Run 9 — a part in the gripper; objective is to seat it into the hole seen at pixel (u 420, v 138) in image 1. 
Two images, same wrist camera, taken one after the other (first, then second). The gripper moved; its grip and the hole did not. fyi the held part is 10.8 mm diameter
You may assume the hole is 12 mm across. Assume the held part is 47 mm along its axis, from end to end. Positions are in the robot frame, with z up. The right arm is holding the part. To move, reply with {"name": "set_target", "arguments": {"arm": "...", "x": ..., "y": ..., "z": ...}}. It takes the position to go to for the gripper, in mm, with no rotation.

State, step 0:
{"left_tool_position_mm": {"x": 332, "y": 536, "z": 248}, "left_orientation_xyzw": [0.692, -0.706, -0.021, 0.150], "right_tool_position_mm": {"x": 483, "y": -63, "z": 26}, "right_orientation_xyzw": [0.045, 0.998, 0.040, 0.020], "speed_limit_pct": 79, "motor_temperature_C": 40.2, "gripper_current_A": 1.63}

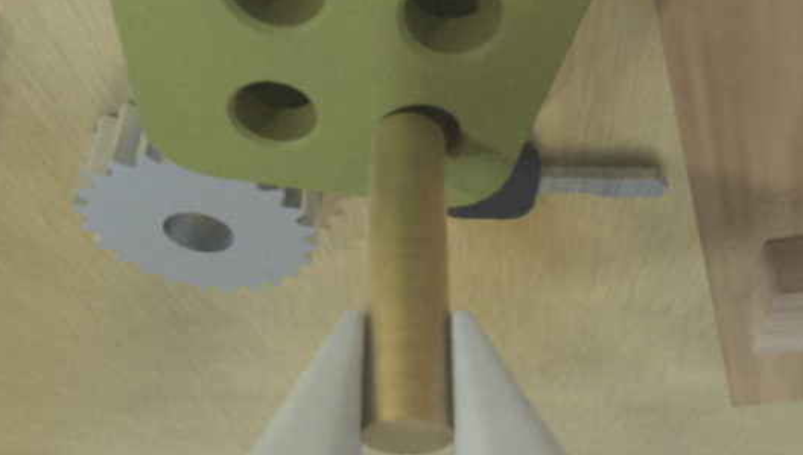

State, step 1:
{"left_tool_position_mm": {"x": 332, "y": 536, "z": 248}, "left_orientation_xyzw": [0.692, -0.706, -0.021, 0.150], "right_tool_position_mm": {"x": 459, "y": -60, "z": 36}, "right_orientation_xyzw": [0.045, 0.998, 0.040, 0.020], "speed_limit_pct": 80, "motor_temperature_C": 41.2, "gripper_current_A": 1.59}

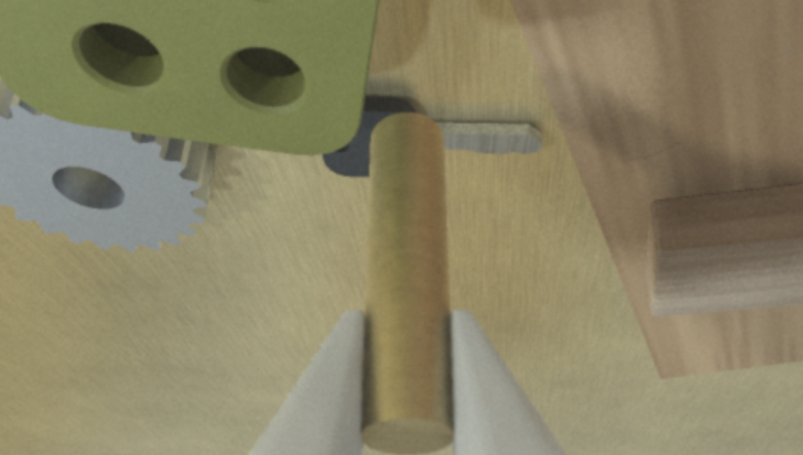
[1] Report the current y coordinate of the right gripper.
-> -60 mm
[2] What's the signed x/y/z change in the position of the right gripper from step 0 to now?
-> {"x": -24, "y": 3, "z": 10}
